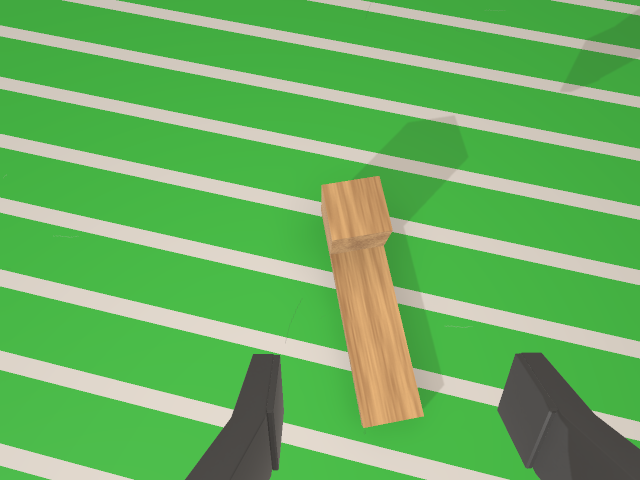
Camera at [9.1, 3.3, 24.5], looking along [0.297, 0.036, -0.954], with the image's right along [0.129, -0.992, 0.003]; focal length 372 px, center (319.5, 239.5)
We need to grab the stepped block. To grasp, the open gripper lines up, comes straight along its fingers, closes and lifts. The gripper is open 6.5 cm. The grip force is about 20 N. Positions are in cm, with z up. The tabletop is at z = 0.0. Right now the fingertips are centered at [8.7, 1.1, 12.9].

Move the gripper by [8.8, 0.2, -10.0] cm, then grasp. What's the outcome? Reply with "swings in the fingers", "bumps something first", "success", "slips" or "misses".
success

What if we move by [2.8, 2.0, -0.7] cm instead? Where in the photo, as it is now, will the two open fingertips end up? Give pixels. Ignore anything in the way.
[238, 284] and [433, 283]

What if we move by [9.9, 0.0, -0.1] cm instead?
[324, 101] and [498, 101]

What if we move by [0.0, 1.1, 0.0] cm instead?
[246, 378] and [468, 377]

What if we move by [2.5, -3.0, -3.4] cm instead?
[374, 321] and [538, 320]

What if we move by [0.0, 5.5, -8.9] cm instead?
[194, 357] and [318, 356]

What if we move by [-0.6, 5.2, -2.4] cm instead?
[139, 376] and [324, 375]

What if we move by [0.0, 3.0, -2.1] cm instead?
[203, 367] and [390, 366]

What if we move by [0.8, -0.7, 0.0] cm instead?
[311, 358] and [529, 356]
